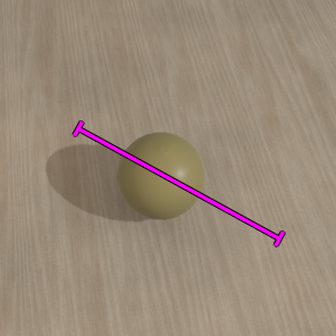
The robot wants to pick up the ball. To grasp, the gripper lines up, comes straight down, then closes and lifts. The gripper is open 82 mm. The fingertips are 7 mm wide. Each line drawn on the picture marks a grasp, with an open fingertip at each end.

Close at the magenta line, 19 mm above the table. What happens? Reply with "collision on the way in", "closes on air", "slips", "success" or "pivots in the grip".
success
